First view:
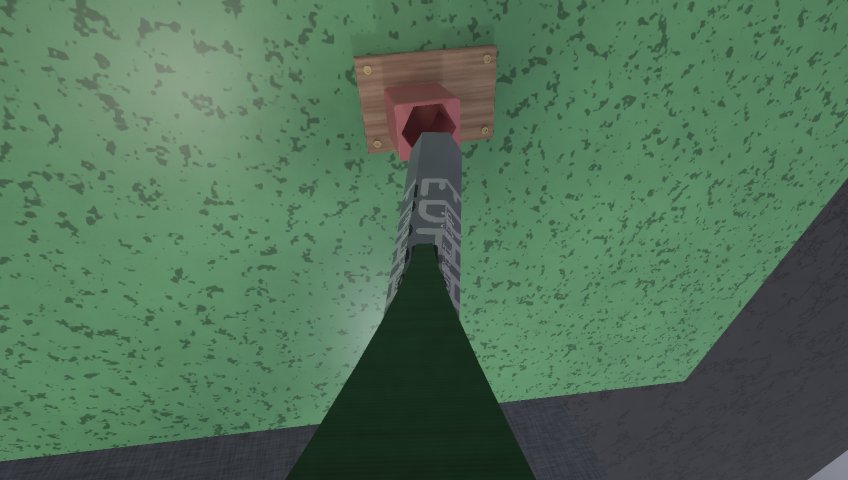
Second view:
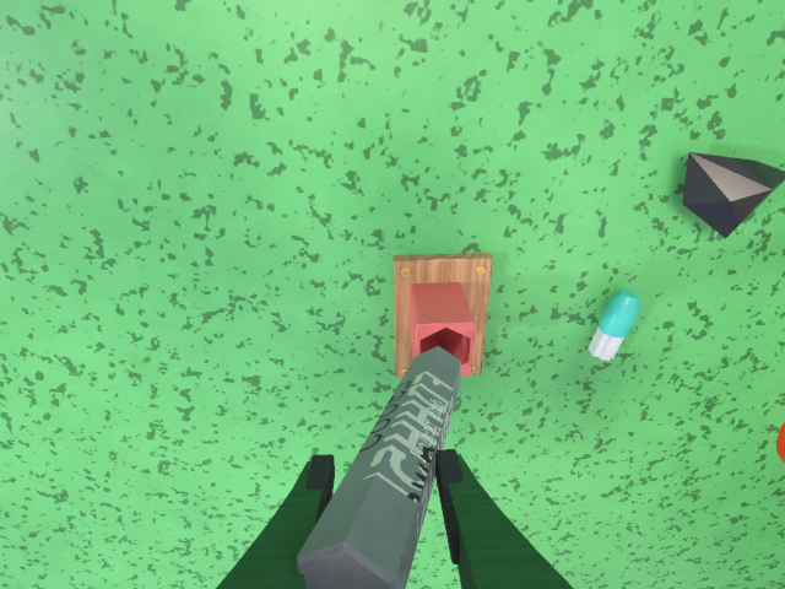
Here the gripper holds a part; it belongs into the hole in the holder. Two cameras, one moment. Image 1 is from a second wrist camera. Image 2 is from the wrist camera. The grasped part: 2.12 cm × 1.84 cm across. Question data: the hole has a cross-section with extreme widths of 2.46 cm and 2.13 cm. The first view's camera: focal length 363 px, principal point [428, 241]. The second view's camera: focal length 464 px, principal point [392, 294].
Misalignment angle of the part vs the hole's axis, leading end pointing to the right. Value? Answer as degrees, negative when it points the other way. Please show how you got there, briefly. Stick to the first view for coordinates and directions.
Leading end at [436, 150]
30 mm back along its center line: [431, 201]
If it were straight, that would be at [457, 179]
The difference has a component of 23.3 px to the left
At about 2.76 px/mm, that's 23.3 / 2.76 = 8.4 mm
Its tail end leans asin(8.4 / 30) = 16° that way, so its leading end points to the right
=> 16
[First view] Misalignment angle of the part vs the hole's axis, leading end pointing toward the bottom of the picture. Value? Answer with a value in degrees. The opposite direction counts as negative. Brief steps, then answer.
Leading end at [436, 150]
30 mm back along its center line: [431, 201]
If it were straight, that would be at [457, 179]
The difference has a component of 22.7 px toward the bottom of the picture
At about 2.59 px/mm, that's 22.7 / 2.59 = 8.8 mm
Its tail end leans asin(8.8 / 30) = 17° that way, so its leading end points toward the top of the picture
=> -17
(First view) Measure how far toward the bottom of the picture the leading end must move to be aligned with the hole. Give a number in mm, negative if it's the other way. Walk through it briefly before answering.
Leading end at [436, 150], hole at [429, 130]
Gap along the axis ≈ 12.7 mm
Pushed straight in, it lands at [429, 140]
Its miss has a component of 10.4 px toward the bottom of the picture
Scale that way ≈ 2.28 px/mm
Offset = 10.4 / 2.28 = 4.6 mm
=> -4.6
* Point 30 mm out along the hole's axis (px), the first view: [447, 153]
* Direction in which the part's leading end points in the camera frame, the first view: [0.07, -0.77, 0.64]
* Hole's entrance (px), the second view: [444, 351]
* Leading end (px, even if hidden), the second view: [437, 370]
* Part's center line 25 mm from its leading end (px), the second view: [427, 395]
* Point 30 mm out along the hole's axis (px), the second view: [456, 399]
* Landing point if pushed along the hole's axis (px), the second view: [434, 351]
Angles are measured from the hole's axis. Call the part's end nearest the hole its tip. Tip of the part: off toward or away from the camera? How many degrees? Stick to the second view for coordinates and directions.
Away, 21°
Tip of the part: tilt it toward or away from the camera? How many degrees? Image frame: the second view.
Toward, 21°
